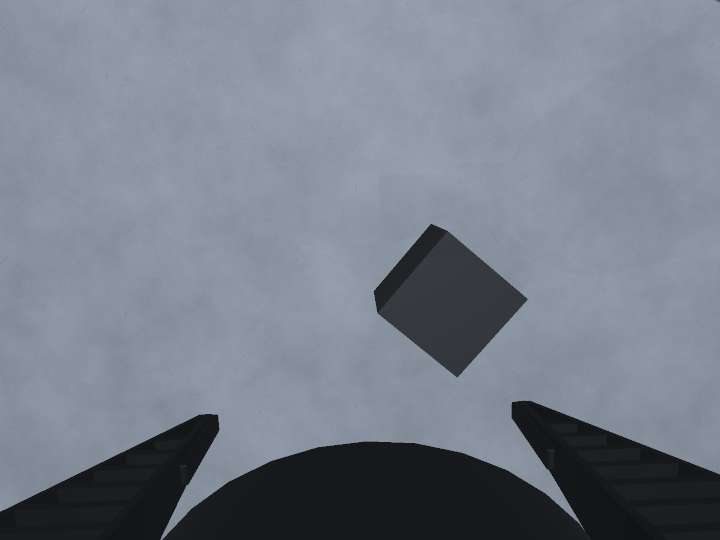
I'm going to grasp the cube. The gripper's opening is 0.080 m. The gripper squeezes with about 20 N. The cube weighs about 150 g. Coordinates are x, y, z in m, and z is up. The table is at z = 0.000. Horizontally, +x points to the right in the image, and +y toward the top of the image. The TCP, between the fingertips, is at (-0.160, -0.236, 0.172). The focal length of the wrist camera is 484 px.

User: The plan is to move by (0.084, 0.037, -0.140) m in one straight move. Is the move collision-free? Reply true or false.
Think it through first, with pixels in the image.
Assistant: Path of the gripper's tip: (365, 415) to (514, 233)
Height above the table: 0.172 m to 0.032 m
After 0.146 m, a finger hits the cube at (426, 256).
Answer: false

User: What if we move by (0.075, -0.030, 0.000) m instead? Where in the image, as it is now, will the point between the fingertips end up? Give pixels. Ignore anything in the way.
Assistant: (627, 513)

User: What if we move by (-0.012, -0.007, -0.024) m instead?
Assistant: (327, 400)
